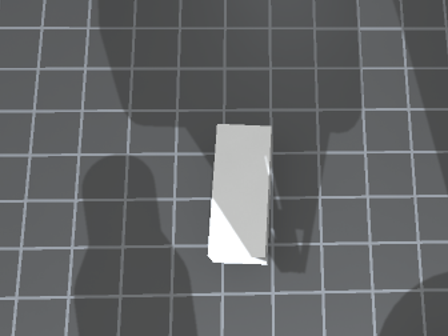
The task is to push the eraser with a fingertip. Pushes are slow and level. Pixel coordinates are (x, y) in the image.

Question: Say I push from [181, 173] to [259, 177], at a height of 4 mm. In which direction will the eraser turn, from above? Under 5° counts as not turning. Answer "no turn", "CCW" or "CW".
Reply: CW

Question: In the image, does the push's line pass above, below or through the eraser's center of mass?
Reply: Above it

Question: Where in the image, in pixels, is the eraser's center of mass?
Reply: [242, 194]

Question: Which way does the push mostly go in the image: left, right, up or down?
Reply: right
